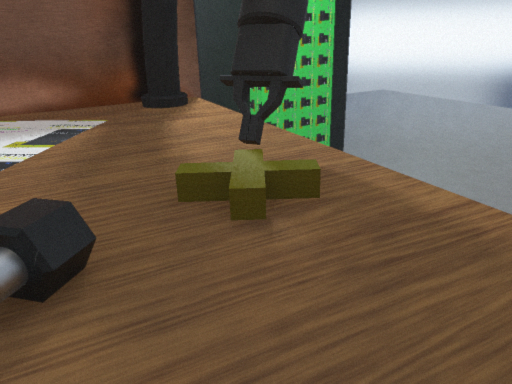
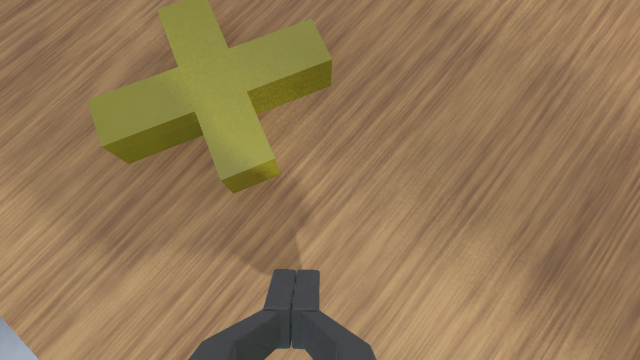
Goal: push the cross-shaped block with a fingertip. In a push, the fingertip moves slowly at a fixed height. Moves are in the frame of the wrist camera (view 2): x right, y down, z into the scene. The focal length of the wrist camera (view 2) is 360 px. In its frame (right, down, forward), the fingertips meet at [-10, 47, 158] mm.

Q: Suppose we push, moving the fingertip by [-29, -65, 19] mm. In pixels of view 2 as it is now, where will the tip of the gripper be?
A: [240, 142]

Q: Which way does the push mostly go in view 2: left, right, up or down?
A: up

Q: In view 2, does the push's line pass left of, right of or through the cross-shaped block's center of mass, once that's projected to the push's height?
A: Through it

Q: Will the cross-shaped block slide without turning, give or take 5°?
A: Yes.

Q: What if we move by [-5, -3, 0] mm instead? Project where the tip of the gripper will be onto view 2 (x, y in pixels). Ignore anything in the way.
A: [284, 280]

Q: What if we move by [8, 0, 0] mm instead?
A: [315, 286]
